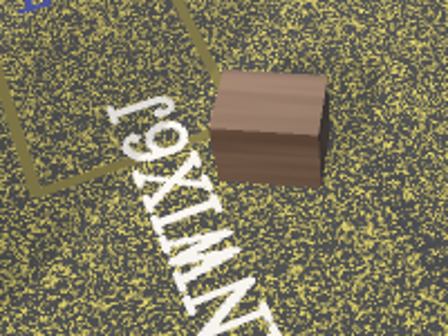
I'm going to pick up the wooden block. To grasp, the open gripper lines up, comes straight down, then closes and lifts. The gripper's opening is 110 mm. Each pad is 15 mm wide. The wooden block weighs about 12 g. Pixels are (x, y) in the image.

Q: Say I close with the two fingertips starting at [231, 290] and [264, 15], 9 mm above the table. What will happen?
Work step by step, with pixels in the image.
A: Way in: clear.
The fingers overlap it by 17 mm from their tips.
Width at the pads: 24 mm
Once gripped, the pads press on it head-on.
Weight: about 12 g
Center of mass: [272, 128], 7 mm horizontally from the middle of where it's gripped
The pads can hold that.
Answer: It's held firmly, and lifts cleanly.
